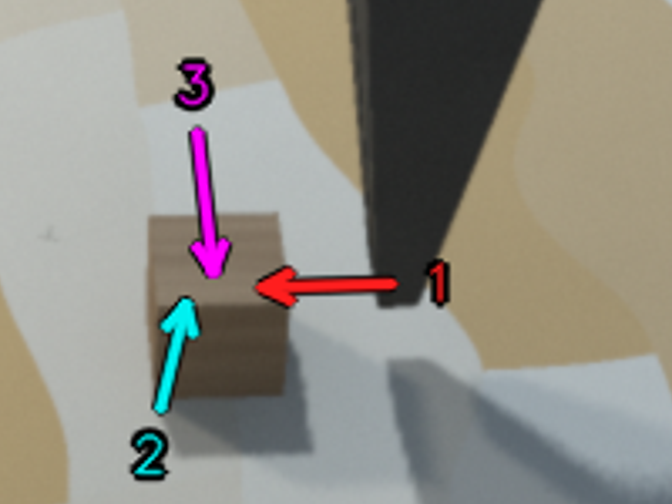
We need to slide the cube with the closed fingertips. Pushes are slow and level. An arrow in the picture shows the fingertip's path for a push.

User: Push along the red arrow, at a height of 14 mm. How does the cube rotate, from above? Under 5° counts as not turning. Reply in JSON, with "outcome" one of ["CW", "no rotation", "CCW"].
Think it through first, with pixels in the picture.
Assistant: The push goes from (392, 283) to (262, 287).
In the picture, it goes mostly left.
The center of mass is at (216, 306). Projected to the push's height, it's at (217, 288).
The push's line passes through the center of mass.
Pushing left, through the center of mass, slides it with almost no turn.
Answer: {"outcome": "no rotation"}
